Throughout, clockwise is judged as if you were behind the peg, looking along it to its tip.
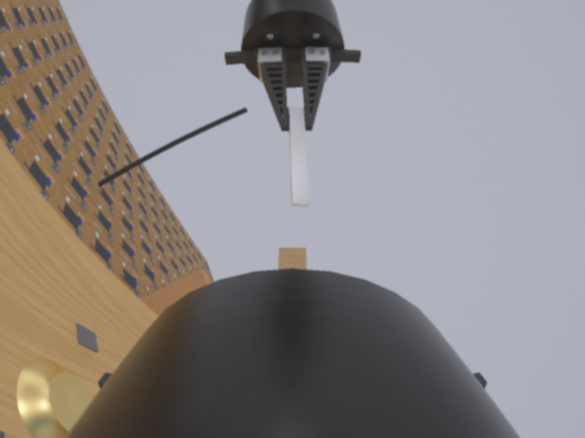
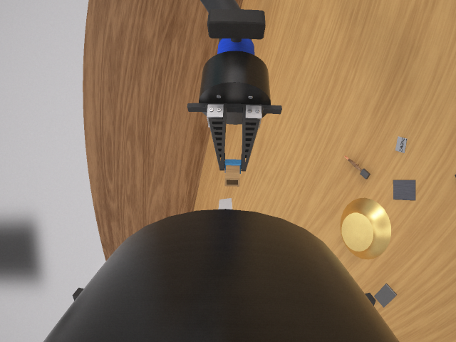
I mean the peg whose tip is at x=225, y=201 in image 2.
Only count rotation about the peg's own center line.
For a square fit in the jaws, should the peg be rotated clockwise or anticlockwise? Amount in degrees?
clockwise, 9°
